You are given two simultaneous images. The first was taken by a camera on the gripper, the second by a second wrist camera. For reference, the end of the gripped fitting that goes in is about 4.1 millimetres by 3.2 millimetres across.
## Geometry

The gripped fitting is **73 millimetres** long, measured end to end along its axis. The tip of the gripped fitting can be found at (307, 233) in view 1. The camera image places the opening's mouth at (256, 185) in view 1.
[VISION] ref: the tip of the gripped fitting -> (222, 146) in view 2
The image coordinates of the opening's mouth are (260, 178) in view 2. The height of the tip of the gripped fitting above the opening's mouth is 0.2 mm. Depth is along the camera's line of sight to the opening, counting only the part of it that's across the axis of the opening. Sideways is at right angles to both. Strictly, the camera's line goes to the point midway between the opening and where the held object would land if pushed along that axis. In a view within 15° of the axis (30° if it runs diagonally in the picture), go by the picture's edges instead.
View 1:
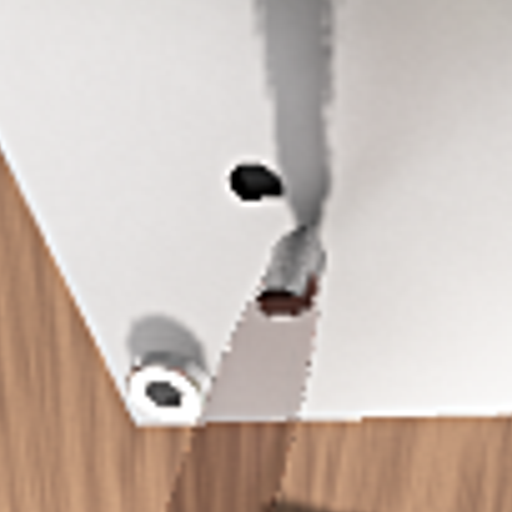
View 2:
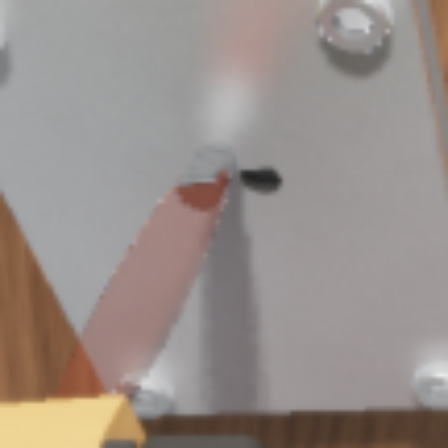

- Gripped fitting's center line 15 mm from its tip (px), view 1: (265, 363)
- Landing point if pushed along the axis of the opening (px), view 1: (307, 232)
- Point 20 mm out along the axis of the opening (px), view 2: (217, 313)
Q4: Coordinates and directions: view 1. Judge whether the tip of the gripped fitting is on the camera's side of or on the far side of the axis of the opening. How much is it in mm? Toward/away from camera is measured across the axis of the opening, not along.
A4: 2 mm to the far side
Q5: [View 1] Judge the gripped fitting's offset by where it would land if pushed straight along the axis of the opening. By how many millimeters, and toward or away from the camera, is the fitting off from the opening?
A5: 2 mm away from the camera.
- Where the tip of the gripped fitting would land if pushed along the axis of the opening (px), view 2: (222, 145)
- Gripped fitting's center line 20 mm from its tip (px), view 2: (163, 261)
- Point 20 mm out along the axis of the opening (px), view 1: (179, 337)
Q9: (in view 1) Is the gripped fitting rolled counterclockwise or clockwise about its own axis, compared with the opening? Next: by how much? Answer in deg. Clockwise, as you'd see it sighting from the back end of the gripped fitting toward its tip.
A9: Can't tell exactly from this view: probably between 11 deg clockwise and 19 deg counterclockwise. I'd look again from closer, or from another side.
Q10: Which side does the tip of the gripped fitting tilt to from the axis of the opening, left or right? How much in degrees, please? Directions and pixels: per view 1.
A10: 4 deg left
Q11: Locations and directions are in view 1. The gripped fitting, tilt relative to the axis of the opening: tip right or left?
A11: Left
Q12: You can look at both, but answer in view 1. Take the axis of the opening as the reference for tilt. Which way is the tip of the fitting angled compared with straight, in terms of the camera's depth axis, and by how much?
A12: Toward the camera, 6°
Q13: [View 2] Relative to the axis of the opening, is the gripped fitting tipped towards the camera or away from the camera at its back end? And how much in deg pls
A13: 6 deg towards
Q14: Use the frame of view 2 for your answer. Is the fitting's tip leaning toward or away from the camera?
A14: It's leaning away from the camera.
